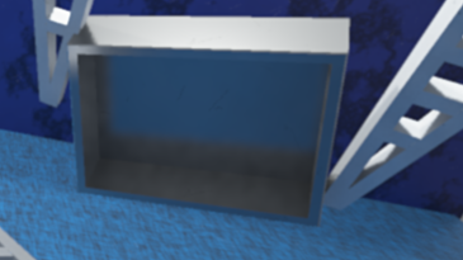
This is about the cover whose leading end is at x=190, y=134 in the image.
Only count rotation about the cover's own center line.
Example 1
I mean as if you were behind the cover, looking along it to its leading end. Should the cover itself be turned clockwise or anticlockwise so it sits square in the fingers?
anticlockwise
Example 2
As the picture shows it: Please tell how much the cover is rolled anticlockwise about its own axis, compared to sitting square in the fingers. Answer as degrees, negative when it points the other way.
18
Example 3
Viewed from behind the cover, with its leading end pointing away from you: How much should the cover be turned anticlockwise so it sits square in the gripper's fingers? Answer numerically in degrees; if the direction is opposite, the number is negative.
18
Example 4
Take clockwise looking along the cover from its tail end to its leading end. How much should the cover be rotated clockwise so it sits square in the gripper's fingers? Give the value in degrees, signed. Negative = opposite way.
-18
